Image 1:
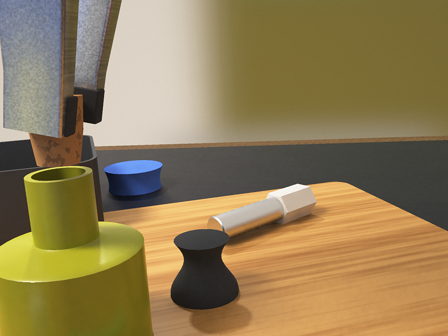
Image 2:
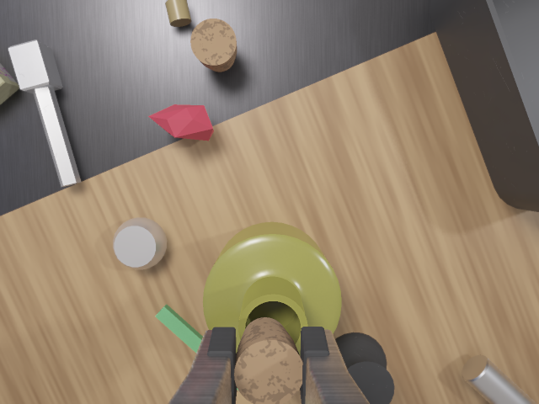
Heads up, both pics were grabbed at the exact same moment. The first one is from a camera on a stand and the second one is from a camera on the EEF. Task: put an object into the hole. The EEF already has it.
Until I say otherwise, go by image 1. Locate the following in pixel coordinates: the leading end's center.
(58, 163)
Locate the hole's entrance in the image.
(58, 173)
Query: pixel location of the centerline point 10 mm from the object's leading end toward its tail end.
(56, 138)
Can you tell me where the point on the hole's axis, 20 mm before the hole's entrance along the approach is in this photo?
(52, 126)
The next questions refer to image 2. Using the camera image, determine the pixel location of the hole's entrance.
(273, 328)
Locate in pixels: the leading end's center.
(264, 338)
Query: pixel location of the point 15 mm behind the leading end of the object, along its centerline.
(267, 356)
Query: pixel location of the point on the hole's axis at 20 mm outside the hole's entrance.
(273, 349)
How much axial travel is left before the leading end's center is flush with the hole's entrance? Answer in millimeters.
5.1 mm
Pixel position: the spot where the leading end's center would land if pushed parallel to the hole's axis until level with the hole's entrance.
(264, 333)
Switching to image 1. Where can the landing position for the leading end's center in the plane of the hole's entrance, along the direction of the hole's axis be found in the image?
(60, 175)
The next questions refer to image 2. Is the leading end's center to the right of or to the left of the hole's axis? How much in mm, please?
3.2 mm left
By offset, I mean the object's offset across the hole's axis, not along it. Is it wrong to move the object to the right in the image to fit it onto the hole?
No
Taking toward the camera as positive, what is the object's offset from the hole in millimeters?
-2.2 mm
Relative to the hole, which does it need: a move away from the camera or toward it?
toward
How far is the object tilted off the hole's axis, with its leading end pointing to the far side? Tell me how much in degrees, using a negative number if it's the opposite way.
-1
